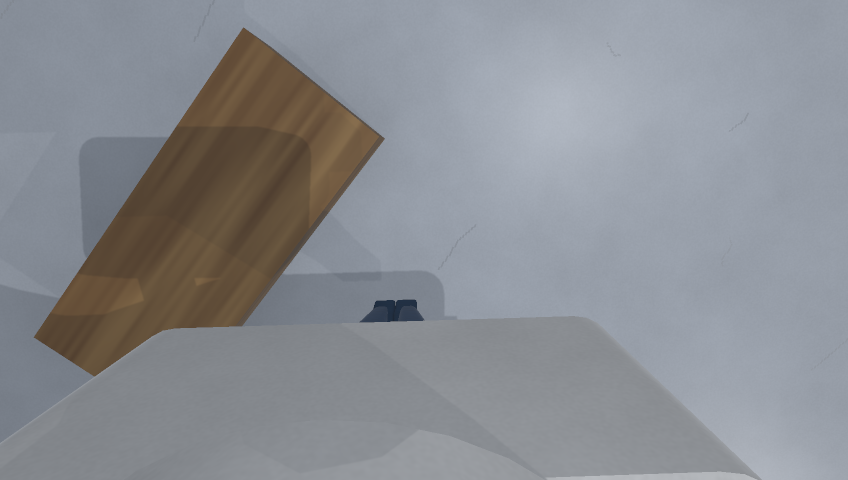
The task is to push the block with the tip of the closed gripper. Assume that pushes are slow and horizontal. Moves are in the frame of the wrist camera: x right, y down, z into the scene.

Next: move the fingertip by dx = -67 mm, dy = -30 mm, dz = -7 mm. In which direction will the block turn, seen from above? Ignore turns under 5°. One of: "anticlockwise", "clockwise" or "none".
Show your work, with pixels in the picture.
The push goes from (396, 310) to (214, 233).
In the picture, it goes mostly left.
The center of mass is at (217, 233).
The push's line passes through the center of mass.
Pushing left, through the center of mass, slides it with almost no turn.
Answer: none

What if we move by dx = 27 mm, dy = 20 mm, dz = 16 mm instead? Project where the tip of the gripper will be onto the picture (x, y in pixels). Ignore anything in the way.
(462, 351)

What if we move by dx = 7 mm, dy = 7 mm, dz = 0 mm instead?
(414, 329)

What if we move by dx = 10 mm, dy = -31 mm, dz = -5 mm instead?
(421, 231)
